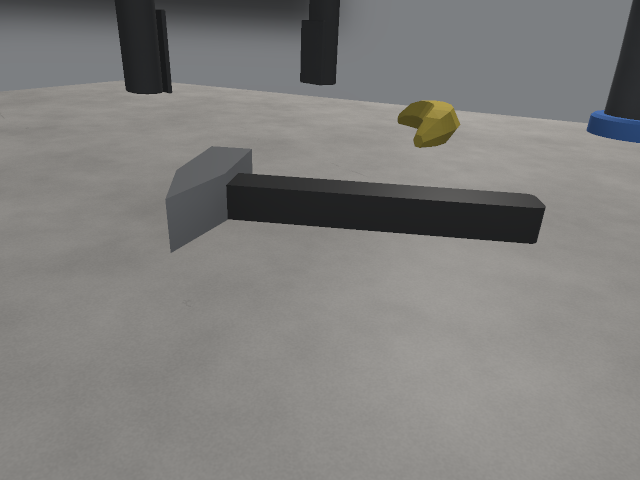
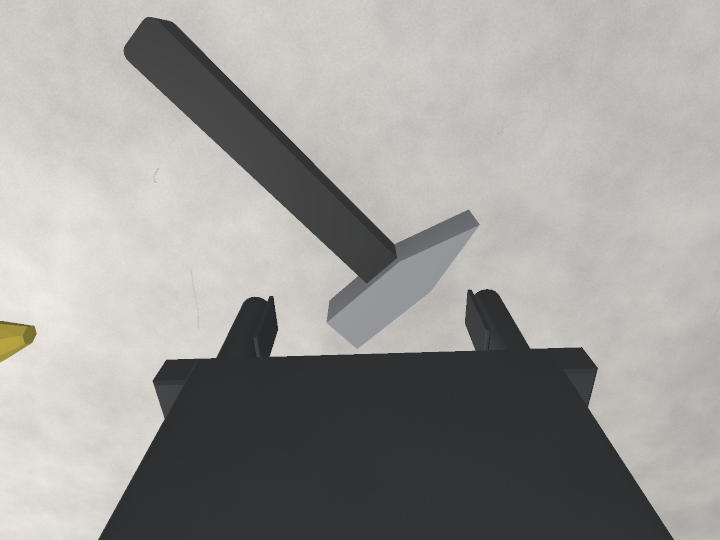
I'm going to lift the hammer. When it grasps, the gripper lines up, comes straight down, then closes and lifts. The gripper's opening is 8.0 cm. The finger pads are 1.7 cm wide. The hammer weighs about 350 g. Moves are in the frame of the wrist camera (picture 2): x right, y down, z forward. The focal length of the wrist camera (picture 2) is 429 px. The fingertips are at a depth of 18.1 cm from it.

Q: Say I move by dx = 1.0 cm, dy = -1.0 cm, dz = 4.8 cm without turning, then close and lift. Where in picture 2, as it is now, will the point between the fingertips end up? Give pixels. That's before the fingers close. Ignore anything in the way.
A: (386, 282)

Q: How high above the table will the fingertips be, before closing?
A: 1.4 cm

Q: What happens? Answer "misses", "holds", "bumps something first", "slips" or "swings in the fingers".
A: holds

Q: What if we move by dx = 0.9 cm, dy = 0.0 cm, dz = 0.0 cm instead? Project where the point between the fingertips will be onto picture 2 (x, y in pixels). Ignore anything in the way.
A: (391, 309)

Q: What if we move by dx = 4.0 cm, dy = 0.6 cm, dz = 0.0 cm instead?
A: (465, 323)

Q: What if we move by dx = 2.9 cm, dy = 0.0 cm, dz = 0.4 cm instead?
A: (437, 308)

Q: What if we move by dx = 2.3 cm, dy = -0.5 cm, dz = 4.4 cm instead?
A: (412, 292)
